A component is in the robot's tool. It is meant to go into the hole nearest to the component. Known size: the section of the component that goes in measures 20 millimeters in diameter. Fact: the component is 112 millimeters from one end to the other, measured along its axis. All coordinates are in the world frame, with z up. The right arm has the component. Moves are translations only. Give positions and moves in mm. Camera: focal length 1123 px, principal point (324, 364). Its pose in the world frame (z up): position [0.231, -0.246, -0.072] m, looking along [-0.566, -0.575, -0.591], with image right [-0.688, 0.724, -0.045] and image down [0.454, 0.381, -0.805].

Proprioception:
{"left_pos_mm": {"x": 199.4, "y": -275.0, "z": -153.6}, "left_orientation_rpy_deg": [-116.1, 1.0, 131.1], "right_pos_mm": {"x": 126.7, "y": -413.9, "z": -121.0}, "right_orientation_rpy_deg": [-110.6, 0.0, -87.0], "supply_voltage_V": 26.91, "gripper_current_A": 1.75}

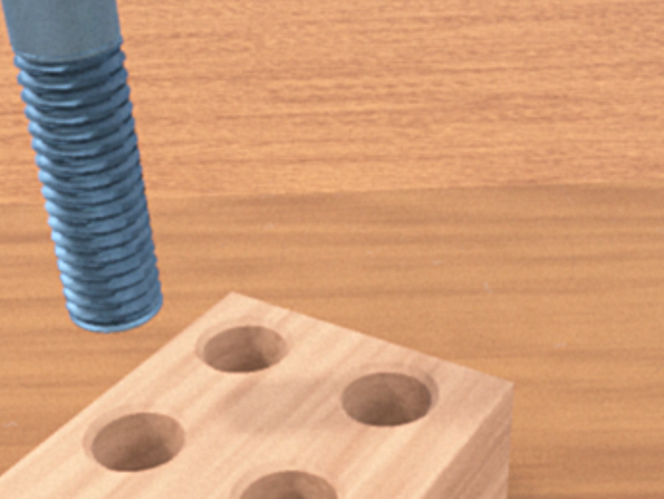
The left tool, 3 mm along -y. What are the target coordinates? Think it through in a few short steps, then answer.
Now at {"x": 199.4, "y": -275.0, "z": -153.6}
Move by {"x": 0.0, "y": -3.0, "z": 0.0}
x: 199.4 + 0.0 = 199.4
y: -275.0 - 3.0 = -278.0
z: -153.6 + 0.0 = -153.6
So: {"x": 199.4, "y": -278.0, "z": -153.6}
